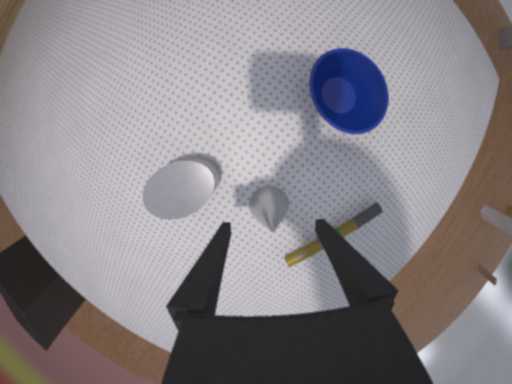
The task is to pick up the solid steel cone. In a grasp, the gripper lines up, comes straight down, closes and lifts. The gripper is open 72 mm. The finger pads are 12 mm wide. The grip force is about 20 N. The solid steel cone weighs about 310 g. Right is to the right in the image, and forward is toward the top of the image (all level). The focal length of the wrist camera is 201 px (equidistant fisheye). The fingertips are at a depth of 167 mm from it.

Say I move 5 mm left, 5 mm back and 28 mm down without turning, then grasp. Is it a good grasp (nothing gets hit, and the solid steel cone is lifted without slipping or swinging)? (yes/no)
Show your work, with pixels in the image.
Open fingertips: [229, 219] and [302, 216]
Their height above the table: 39 mm
Way in: clear.
The fingers overlap it by 21 mm from their tips.
Width at the pads: 19 mm
Once gripped, the pads press on it about 20° from head-on.
Weight: about 310 g
Center of mass: [270, 210], 1 mm horizontally from the middle of where it's gripped
The pads can hold that.
Answer: yes

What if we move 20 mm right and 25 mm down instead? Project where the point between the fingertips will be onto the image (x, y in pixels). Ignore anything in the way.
[292, 214]
